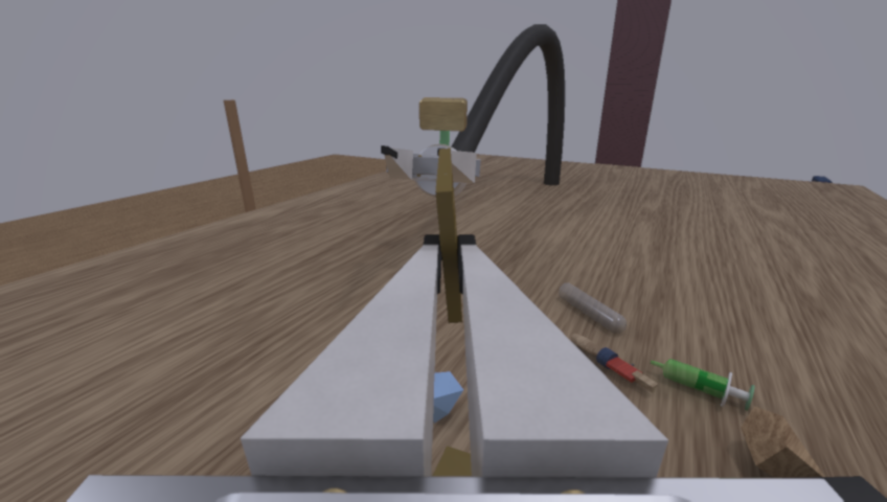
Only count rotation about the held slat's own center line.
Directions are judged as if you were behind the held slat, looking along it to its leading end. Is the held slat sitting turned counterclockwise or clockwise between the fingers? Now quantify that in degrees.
counterclockwise, 5°
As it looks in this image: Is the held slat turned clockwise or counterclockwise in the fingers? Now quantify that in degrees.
counterclockwise, 5°
